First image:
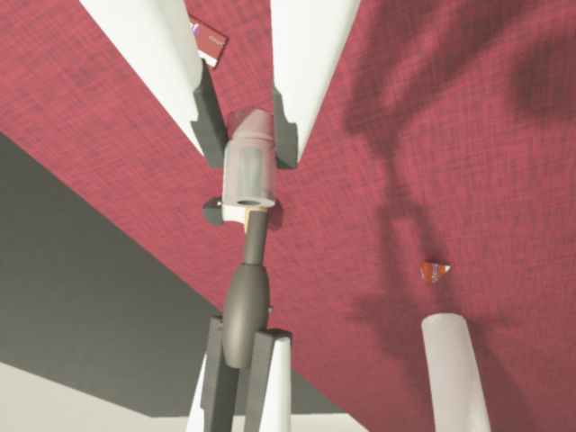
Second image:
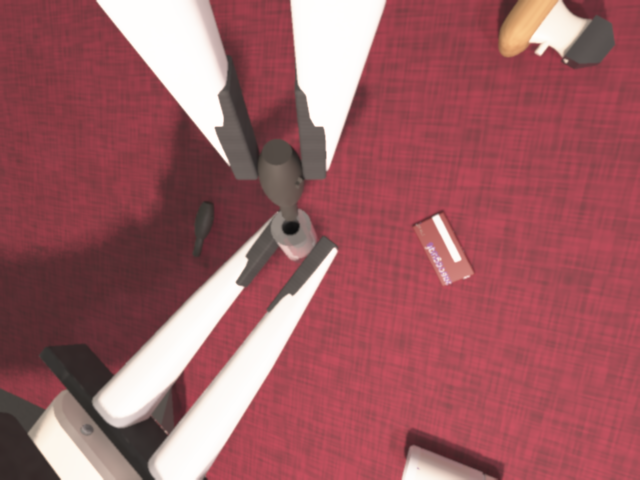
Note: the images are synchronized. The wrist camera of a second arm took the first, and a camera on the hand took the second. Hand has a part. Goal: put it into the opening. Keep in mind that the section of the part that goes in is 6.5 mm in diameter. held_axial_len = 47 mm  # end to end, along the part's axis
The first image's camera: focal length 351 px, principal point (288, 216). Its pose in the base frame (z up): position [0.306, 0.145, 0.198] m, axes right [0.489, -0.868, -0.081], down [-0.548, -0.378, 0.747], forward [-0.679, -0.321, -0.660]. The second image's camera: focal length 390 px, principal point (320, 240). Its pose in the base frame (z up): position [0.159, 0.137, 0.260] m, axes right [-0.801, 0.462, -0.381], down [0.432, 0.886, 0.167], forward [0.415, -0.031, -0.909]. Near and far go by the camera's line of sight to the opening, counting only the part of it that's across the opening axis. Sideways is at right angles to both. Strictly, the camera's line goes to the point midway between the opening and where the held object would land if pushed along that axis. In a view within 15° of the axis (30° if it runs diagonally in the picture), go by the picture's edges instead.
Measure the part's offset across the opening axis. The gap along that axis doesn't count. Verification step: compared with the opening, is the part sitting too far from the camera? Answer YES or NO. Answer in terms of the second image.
YES
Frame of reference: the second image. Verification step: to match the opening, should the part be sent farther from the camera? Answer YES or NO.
NO
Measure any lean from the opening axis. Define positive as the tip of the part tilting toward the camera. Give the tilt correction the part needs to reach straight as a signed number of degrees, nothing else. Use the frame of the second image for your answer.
4
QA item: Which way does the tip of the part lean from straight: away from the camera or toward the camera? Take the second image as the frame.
The tip leans 4° away from the camera.
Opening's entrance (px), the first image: (248, 203)
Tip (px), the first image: (259, 211)
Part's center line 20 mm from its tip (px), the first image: (251, 275)
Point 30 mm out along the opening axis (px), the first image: (244, 303)
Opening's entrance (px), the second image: (290, 226)
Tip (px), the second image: (290, 213)
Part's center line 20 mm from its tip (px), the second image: (285, 192)
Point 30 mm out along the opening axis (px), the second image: (272, 195)
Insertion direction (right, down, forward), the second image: [0.13, 0.30, 0.94]
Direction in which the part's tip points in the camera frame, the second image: [0.00, 0.30, 0.95]
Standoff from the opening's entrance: 2.0 mm
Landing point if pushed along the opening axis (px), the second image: (291, 215)
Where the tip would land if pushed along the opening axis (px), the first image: (259, 205)
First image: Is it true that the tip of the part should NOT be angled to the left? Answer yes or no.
no
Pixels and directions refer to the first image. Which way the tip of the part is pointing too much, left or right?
It points too much to the right.
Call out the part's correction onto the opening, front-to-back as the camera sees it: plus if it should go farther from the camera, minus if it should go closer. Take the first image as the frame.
-3.3 mm
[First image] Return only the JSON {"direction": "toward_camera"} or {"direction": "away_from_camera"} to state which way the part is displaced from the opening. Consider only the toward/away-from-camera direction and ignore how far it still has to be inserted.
{"direction": "away_from_camera"}
